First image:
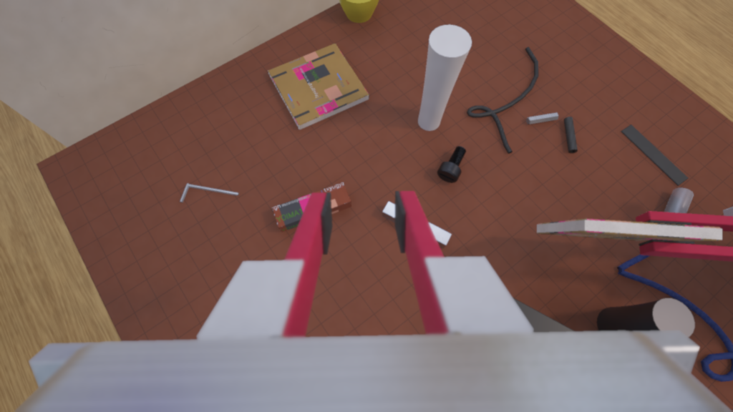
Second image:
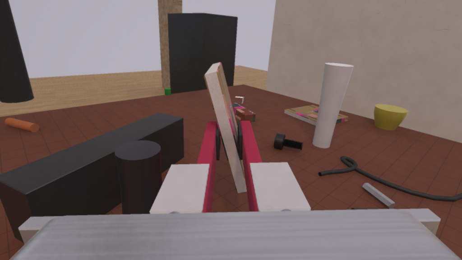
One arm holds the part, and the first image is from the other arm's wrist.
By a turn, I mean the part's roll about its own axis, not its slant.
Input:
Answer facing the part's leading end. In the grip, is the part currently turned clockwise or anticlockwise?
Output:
clockwise

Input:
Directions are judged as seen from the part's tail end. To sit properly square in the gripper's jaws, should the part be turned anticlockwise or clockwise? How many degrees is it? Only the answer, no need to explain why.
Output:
clockwise, 13 deg

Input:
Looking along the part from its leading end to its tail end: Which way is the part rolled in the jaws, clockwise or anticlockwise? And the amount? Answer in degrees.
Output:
clockwise, 13 deg

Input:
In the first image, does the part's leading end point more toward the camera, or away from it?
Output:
toward

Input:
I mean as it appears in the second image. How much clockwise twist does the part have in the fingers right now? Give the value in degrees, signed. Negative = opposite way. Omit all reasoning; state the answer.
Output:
-13
